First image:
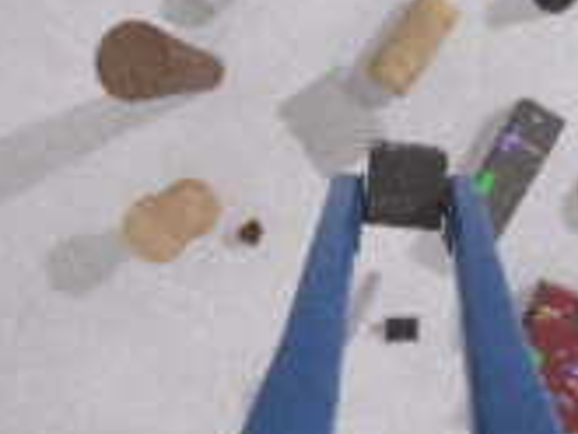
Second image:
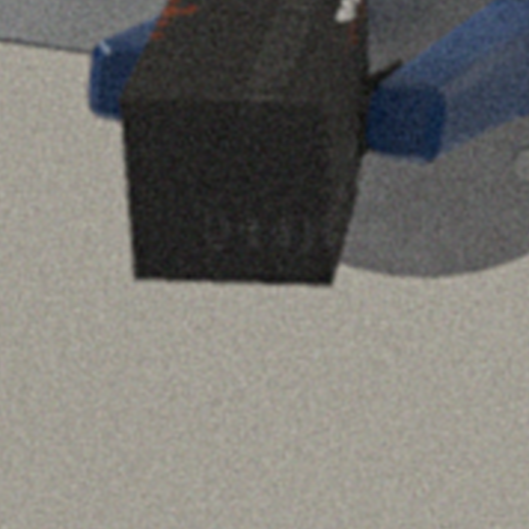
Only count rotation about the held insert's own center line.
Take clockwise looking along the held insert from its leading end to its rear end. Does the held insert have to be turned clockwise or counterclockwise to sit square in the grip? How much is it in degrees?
6° clockwise

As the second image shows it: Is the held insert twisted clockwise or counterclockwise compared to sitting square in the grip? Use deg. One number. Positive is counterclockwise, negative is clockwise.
6

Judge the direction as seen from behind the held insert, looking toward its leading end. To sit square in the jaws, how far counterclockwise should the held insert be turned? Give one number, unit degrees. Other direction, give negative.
6

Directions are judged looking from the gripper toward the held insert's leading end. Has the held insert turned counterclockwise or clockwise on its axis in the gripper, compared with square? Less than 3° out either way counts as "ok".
clockwise
